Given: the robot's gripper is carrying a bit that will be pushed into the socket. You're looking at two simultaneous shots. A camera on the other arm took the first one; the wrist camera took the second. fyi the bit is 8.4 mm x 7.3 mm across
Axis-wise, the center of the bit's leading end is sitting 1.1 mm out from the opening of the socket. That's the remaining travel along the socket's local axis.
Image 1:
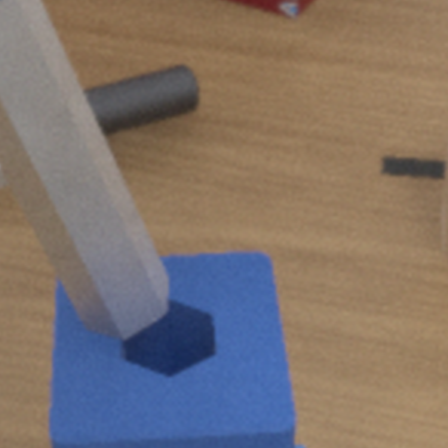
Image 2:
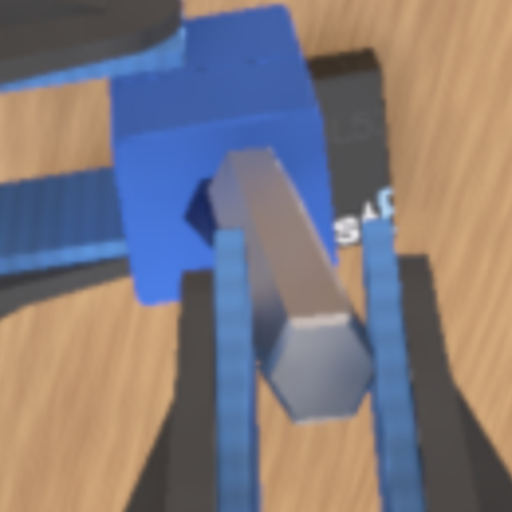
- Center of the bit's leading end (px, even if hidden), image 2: (249, 184)
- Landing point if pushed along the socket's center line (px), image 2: (248, 178)
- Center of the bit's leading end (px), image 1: (130, 308)
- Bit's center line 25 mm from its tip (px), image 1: (14, 76)
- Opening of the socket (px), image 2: (227, 210)
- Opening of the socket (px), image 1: (168, 336)
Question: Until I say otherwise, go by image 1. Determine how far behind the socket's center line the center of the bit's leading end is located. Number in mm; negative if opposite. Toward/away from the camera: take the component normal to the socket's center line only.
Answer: 2.6
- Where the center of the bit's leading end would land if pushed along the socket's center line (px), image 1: (130, 317)
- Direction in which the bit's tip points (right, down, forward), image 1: [0.33, 0.75, 0.57]
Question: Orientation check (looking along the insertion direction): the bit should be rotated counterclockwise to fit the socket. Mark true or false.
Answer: True
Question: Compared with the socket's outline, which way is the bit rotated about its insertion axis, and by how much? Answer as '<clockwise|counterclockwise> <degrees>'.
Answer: clockwise 5.7
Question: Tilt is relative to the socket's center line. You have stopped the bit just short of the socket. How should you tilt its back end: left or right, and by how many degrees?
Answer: Right, 16.8°
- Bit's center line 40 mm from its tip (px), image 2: (306, 329)
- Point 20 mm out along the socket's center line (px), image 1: (158, 150)
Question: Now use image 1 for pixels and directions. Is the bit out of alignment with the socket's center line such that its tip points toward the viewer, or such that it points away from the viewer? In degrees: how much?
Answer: Toward, 2.5°
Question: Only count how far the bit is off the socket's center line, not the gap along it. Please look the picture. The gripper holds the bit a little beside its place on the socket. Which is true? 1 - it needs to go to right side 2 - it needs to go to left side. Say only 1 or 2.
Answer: 1
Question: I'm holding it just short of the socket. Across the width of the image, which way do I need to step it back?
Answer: To the right.
